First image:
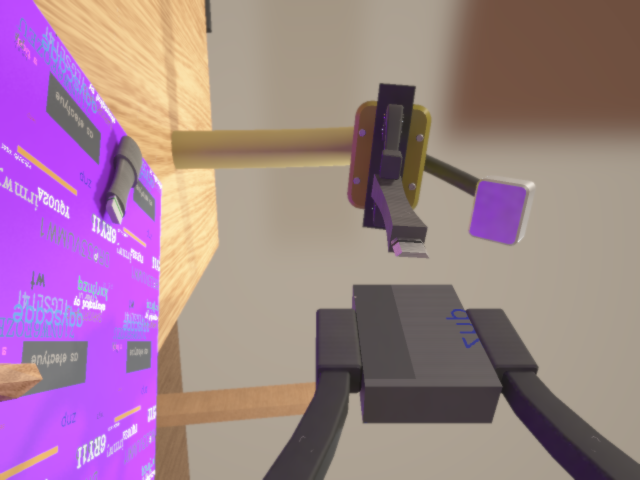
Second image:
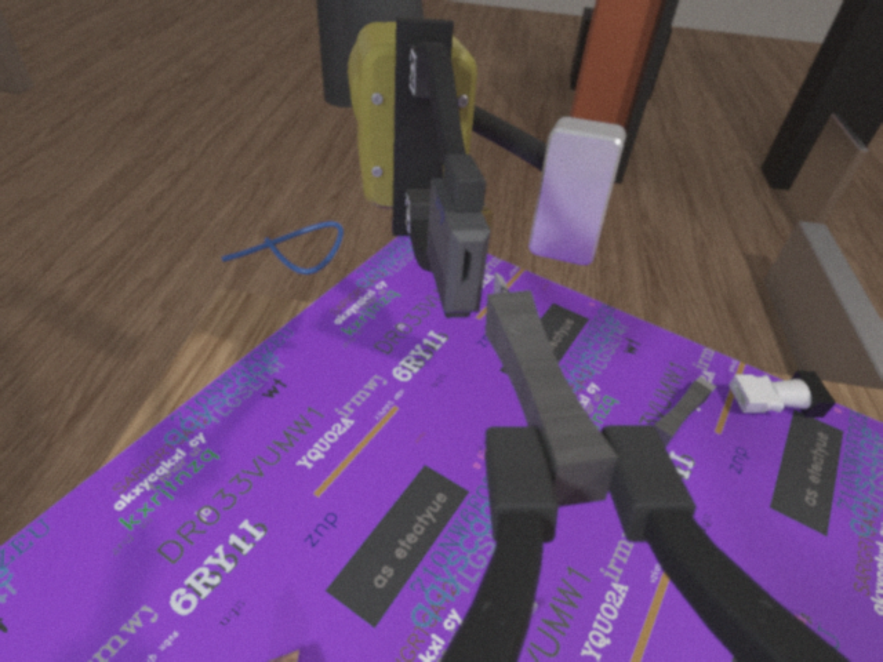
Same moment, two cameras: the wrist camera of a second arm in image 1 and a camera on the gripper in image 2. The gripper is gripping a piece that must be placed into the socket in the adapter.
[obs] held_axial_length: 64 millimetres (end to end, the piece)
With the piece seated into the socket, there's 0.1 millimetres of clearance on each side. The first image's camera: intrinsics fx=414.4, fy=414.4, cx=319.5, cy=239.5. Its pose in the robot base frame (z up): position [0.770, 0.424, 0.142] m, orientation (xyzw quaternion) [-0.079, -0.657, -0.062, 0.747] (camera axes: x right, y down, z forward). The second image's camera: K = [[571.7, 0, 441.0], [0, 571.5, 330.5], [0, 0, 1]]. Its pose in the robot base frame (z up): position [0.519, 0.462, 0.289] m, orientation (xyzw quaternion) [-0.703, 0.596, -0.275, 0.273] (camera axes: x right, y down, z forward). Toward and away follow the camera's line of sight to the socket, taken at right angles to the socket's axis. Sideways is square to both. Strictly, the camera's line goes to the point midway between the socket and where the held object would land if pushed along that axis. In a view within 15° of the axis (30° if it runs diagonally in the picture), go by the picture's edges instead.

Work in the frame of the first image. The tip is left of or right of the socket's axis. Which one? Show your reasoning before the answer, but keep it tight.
Tip at (413,255), socket at (411,298)
Gap along the axis ≈ 18.7 mm
Pushed straight in, it lands at (426,286)
Its miss has a component of 17.4 px right
Scale that way ≈ 3.35 px/mm
Offset = 17.4 / 3.35 = 5.2 mm
Final answer: Right
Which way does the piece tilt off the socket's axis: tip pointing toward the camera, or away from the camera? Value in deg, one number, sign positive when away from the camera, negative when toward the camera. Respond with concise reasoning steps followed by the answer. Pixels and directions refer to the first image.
Tip at (413,255)
50 mm back along its center line: (390,197)
If it were straight, that would be at (391,198)
The difference has a component of 1.1 px toward the camera
At about 2.04 px/mm, that's 1.1 / 2.04 = 0.5 mm
Its tail end leans asin(0.5 / 50) = 1° that way, so its tip points away from the camera
Final answer: 1
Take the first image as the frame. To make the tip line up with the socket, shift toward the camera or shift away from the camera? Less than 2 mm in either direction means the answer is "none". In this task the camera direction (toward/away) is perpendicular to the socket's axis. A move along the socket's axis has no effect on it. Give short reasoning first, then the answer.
The first image: tip at (413,255), socket at (411,298)
The second image: tip at (497,289), socket at (466,266)
Let g be the gap along the axis, d the offset away from the first image's camera, and s the offset to the right in the first image
s ≈ 5.2 mm
In the first image it looks 13.6 mm out along the axis: 0.62 g - 0.79 d + 0.03 s = 13.6
In the second image it looks 5.5 mm across the axis (right is positive): -0.7 d + 0.71 s = 5.5
Solving: g = 18.4 mm, d = -2.6 mm
Final answer: Away
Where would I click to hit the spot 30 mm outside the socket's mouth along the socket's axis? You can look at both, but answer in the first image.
(395,249)
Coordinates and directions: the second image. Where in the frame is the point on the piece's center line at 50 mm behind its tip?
(557,426)
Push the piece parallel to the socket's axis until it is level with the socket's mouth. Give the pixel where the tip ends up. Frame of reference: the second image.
(482,255)
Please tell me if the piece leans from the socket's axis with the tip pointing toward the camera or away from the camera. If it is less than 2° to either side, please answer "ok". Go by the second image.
ok
